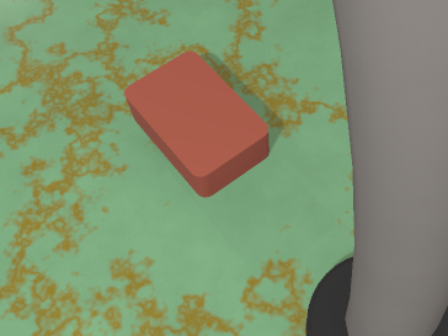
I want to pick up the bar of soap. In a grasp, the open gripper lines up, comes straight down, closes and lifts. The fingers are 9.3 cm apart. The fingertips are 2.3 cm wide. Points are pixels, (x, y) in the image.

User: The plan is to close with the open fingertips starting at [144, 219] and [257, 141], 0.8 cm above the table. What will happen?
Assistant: A finger hits the bar of soap on the way in.
